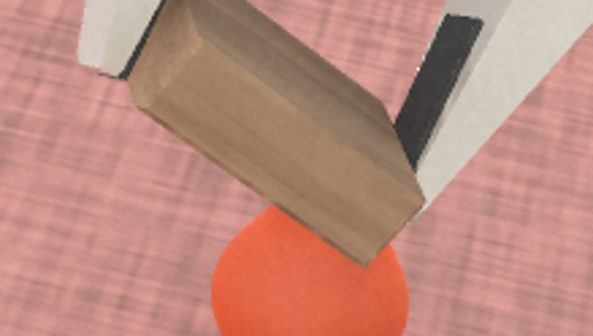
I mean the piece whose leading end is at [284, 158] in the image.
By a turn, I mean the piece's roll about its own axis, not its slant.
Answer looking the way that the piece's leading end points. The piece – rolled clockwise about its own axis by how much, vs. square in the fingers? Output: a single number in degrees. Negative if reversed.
-8
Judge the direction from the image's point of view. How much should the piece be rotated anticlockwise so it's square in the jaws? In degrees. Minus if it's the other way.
8
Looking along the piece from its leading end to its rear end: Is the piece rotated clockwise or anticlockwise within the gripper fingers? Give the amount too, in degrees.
8° clockwise
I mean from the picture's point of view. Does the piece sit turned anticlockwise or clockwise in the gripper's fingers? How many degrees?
8° clockwise
